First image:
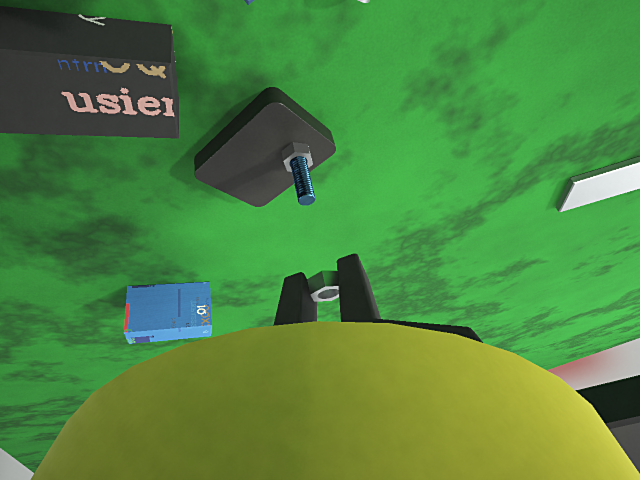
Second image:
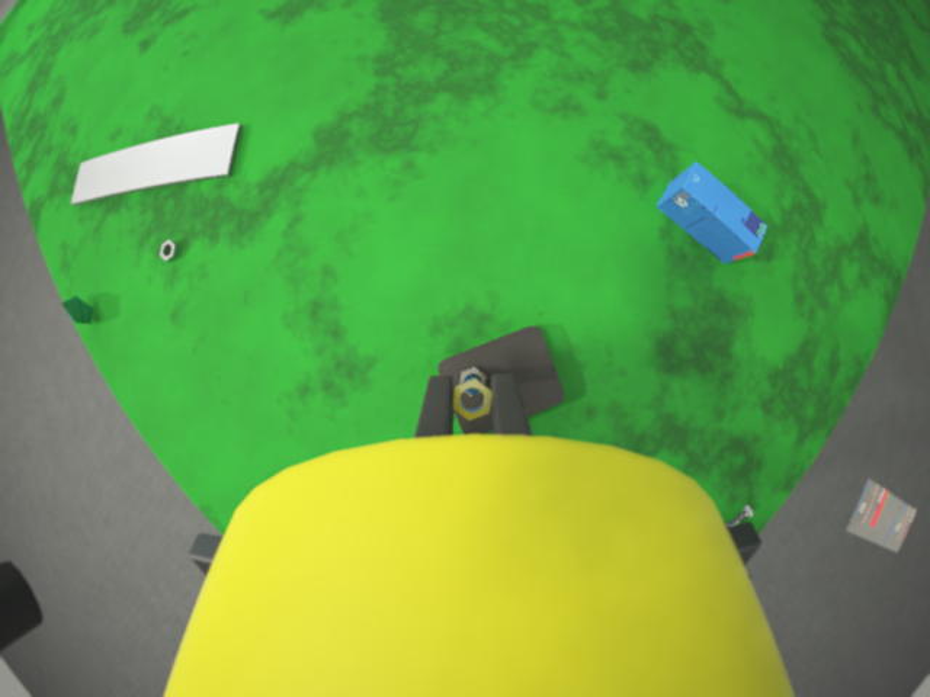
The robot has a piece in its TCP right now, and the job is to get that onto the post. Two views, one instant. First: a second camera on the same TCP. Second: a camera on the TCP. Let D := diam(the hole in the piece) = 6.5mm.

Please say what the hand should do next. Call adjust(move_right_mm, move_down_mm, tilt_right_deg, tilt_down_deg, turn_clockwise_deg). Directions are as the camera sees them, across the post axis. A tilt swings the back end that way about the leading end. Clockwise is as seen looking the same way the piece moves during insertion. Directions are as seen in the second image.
adjust(0.2, 0.1, 0, 0, 0)

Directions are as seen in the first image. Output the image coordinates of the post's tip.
(306, 200)

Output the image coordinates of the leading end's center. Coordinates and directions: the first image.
(324, 278)

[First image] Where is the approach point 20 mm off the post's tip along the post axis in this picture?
(318, 252)

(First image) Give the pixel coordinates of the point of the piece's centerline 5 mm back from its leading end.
(328, 293)

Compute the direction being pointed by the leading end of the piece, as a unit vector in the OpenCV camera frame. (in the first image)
[-0.19, -0.83, 0.52]

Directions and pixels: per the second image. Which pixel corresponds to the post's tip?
(472, 386)

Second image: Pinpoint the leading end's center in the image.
(472, 397)

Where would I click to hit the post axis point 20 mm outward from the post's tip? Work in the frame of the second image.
(472, 393)

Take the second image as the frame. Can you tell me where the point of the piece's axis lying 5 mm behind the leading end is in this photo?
(472, 399)

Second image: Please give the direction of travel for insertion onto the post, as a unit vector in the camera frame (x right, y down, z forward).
[0.02, -0.01, 1.00]

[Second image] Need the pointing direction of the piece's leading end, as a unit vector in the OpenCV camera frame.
[0.02, -0.01, 1.00]

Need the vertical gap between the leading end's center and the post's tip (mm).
28.8

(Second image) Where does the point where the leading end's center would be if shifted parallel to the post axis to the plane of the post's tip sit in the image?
(472, 386)

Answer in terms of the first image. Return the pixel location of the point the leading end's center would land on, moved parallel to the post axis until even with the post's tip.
(307, 200)
